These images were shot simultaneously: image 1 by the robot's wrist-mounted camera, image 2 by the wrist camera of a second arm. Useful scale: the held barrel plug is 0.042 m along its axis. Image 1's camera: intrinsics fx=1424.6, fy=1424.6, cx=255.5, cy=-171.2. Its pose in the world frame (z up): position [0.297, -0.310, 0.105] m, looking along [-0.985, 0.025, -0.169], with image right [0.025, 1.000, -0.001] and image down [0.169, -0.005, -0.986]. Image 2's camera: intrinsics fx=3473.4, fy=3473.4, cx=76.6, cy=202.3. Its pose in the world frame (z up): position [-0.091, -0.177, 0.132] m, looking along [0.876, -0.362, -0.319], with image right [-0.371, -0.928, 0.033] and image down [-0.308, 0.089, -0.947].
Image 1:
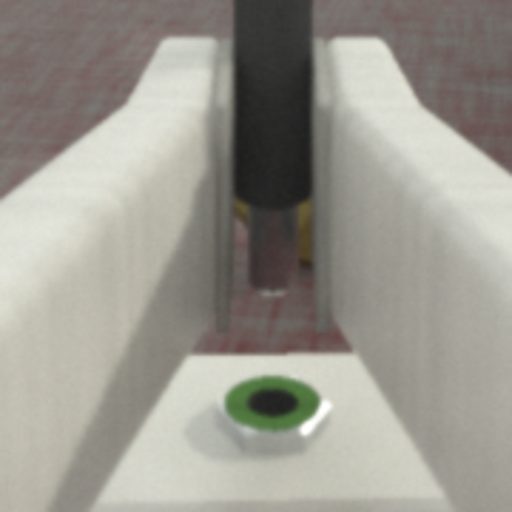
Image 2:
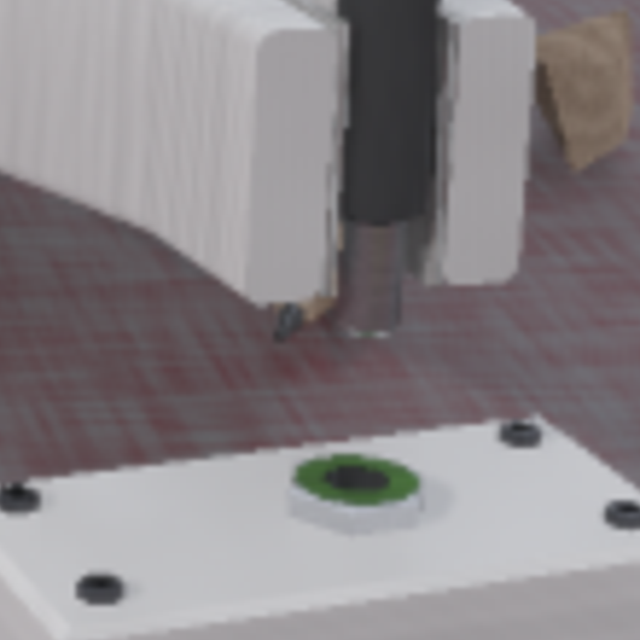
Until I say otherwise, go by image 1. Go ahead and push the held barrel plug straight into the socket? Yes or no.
Yes. It's lined up and straight, so slide it straight in.
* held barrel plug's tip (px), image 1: (272, 287)
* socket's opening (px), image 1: (272, 402)
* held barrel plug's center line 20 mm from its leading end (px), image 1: (273, 112)
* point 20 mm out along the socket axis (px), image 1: (272, 233)
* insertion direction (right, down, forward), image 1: [0.00, 0.99, 0.17]
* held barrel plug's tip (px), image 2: (366, 329)
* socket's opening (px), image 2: (356, 479)
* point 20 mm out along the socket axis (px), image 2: (370, 258)
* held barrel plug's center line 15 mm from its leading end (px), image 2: (377, 159)
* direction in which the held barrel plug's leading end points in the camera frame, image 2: [-0.03, 0.95, 0.32]
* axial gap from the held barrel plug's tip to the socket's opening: 13.7 mm
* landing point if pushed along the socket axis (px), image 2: (357, 480)
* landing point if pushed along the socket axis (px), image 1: (272, 402)

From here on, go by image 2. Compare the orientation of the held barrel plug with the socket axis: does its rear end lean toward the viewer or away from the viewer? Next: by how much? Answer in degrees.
0.1° toward
